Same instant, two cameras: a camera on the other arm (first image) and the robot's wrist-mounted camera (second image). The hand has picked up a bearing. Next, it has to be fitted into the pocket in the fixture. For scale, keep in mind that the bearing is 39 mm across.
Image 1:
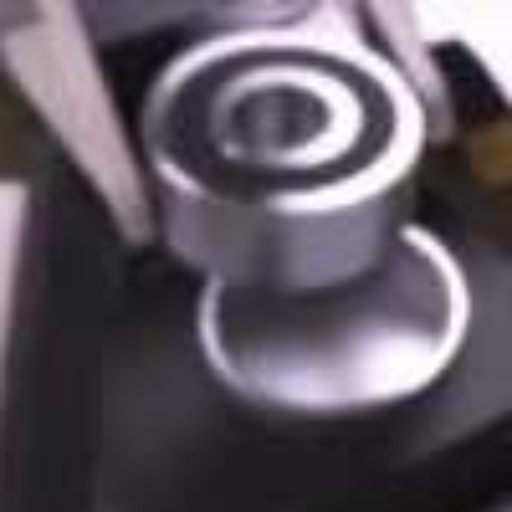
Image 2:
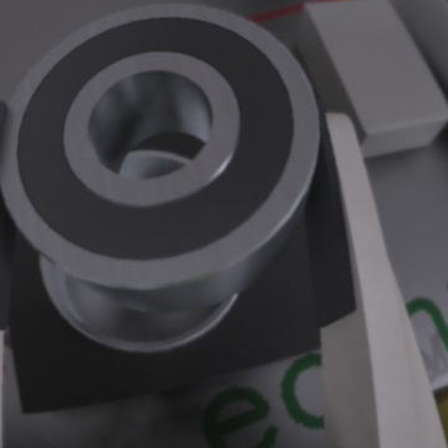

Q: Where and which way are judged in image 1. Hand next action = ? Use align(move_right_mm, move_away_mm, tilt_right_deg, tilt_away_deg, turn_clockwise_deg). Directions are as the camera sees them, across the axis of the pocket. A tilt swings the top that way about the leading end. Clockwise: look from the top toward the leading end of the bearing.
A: align(6.0, 2.0, -7, -2, 0)
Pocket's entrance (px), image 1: [332, 307]
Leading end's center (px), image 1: [280, 192]
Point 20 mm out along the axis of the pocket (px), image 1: [323, 221]
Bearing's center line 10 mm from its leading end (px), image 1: [282, 141]
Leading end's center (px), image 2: [169, 176]
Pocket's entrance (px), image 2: [142, 243]
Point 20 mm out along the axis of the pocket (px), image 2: [131, 204]
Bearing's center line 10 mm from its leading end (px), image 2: [156, 141]
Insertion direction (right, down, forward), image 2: [0.03, 0.43, 0.90]
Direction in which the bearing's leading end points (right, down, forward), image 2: [0.16, 0.42, 0.89]
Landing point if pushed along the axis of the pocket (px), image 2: [174, 240]
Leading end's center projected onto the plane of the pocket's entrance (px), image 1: [296, 320]
